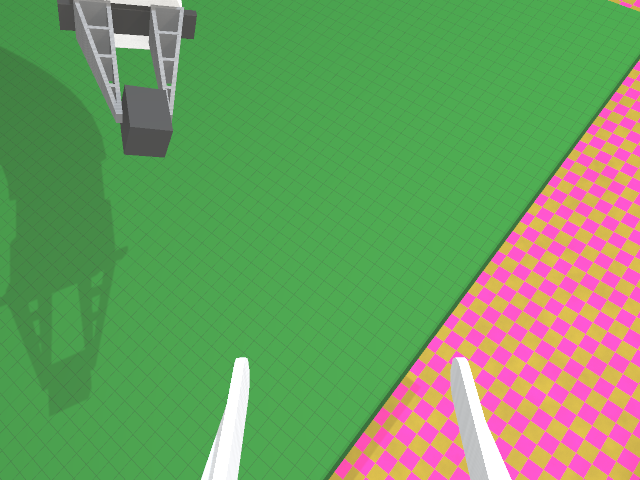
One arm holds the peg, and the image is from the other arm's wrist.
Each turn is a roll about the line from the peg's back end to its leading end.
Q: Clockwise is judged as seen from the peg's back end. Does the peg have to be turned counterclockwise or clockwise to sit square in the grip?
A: Clockwise
